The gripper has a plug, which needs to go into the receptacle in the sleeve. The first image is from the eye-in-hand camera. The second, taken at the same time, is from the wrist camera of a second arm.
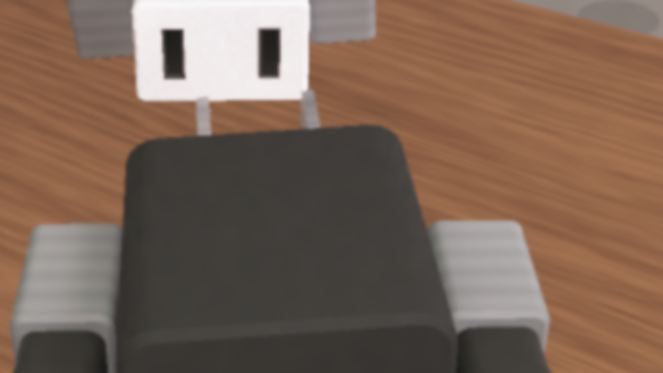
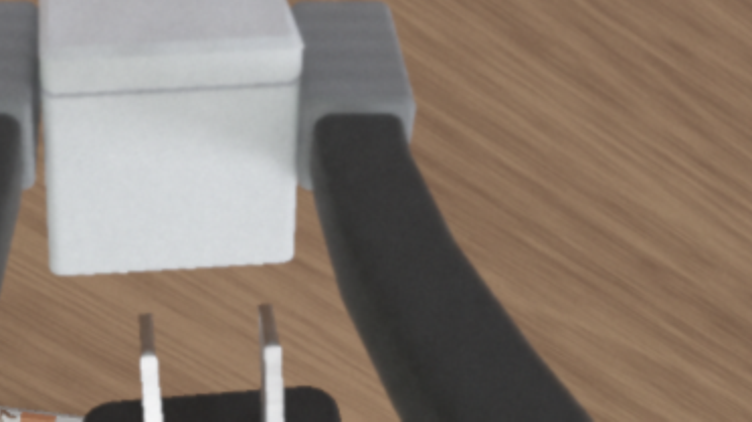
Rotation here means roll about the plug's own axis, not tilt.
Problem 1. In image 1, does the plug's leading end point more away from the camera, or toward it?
Away

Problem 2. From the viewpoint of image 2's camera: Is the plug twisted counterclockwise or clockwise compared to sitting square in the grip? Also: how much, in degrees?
Clockwise, 2 degrees

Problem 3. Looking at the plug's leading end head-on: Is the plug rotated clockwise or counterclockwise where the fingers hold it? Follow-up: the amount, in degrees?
Clockwise, 2 degrees

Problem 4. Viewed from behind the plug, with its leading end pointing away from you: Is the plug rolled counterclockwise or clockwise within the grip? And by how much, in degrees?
Counterclockwise, 2 degrees
